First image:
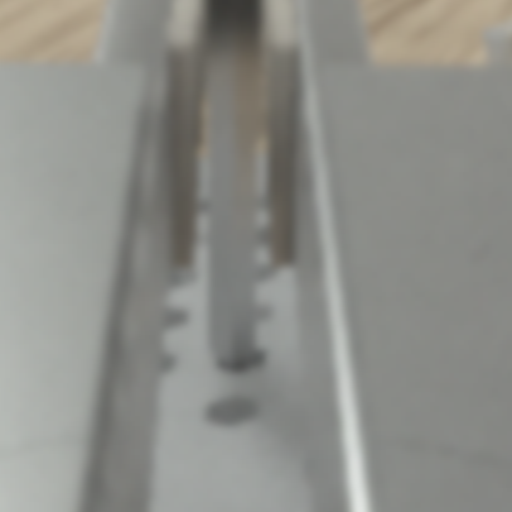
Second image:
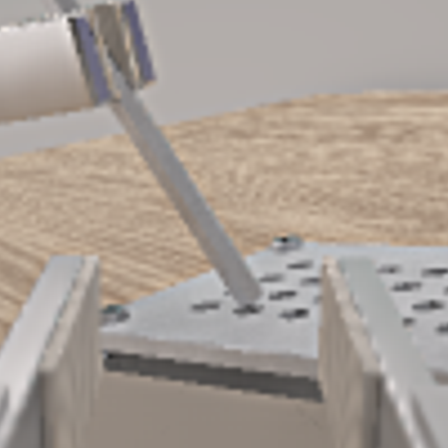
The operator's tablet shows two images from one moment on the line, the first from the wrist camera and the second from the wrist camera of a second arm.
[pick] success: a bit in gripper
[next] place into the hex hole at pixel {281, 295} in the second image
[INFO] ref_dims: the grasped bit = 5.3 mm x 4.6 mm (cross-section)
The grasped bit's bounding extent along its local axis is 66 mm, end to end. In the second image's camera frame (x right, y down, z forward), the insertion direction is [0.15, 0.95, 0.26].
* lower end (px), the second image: [254, 302]
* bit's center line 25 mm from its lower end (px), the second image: [173, 177]
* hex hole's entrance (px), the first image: [151, 364]
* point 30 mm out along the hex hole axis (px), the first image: [114, 87]
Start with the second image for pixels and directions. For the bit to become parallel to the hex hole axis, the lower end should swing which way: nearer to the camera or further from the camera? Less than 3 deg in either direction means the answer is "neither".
further
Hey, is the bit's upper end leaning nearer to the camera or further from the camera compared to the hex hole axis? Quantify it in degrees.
11 deg further
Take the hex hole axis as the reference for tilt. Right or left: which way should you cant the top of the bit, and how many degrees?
Right, 25 degrees
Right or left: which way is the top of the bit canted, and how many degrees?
Left, 25 degrees
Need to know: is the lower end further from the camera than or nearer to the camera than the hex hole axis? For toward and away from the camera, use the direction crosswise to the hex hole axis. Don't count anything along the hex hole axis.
nearer
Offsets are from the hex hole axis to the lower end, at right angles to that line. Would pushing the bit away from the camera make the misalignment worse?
No
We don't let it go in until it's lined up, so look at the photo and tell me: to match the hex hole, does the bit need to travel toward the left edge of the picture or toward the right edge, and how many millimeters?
Toward the right edge, 4.9 mm
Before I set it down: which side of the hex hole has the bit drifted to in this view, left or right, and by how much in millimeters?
Left, 4.9 millimeters
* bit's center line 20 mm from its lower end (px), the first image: [232, 217]
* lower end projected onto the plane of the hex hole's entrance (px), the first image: [233, 356]
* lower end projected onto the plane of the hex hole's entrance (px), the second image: [255, 309]
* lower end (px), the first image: [232, 345]
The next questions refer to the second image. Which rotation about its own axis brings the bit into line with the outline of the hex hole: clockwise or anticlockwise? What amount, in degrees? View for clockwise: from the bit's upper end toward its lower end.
Unclear from this view: somewhere between 28 deg clockwise and 5 deg anticlockwise. I'd look again from closer, or from another side.
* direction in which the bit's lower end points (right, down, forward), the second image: [0.54, 0.84, 0.04]
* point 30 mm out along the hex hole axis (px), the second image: [257, 123]
